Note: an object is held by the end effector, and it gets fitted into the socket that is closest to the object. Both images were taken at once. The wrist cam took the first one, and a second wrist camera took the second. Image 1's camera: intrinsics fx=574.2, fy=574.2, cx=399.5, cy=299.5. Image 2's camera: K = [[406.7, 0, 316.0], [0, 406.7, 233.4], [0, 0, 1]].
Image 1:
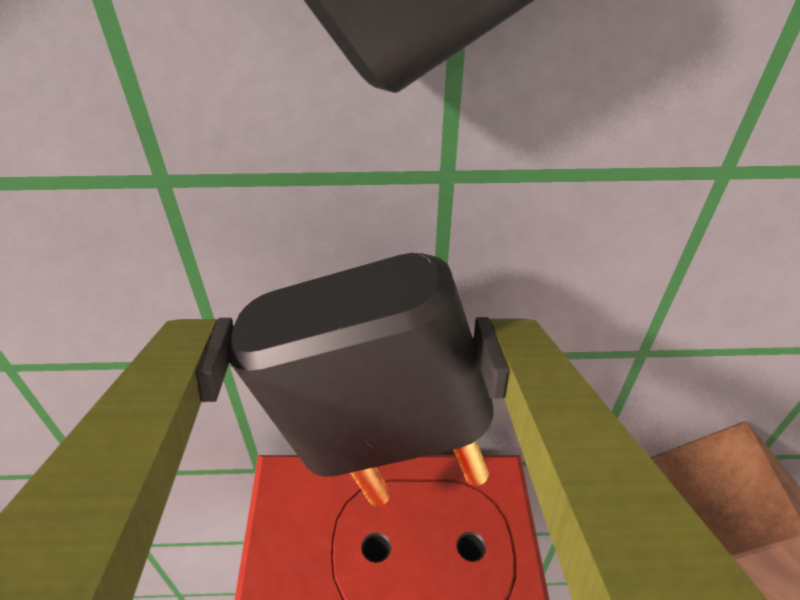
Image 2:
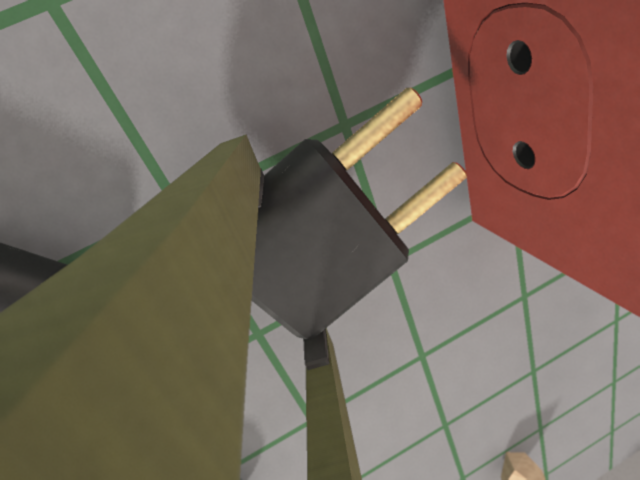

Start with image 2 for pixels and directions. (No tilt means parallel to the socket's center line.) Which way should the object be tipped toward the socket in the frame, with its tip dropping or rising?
dropping
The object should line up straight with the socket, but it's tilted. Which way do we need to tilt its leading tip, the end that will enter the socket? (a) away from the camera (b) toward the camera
a
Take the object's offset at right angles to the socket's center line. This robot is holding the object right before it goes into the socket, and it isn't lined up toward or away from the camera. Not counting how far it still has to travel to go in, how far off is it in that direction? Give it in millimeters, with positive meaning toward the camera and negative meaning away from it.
-4.8 mm
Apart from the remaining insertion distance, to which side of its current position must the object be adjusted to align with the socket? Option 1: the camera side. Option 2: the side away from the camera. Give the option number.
1
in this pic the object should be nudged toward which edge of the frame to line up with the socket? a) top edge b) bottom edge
b
